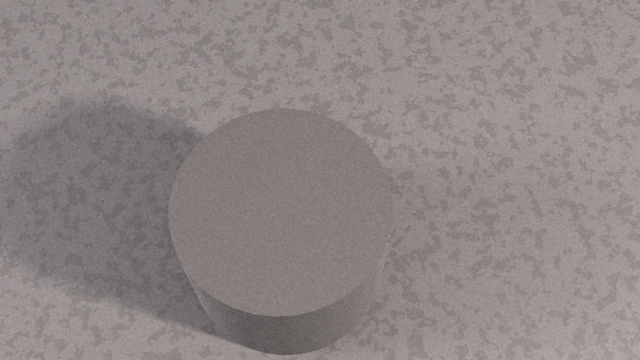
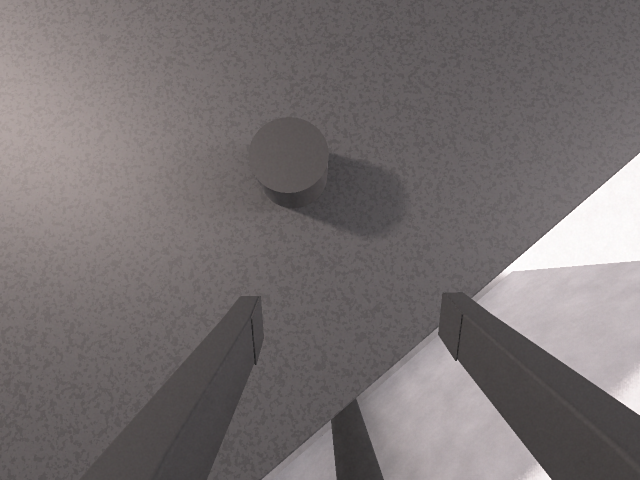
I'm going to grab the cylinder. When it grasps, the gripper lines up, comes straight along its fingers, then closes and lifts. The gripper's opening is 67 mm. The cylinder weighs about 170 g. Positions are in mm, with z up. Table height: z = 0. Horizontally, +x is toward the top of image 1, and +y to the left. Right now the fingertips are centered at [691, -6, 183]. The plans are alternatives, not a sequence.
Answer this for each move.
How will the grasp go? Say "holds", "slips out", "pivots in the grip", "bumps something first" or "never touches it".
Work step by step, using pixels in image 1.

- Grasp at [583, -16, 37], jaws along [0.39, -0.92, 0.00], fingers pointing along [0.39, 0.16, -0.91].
Open fingertips: [111, 212] and [303, 141]
Their height above the table: 37 mm
Way in: a finger hits the cylinder at [342, 154].
Answer: bumps something first

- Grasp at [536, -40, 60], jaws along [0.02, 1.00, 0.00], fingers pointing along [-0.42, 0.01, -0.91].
Open fingertips: [159, 290] and [396, 293]
Their height above the table: 60 mm
Way in: clear.
Between the pads: nothing. They close 6 mm short of it.
Answer: never touches it
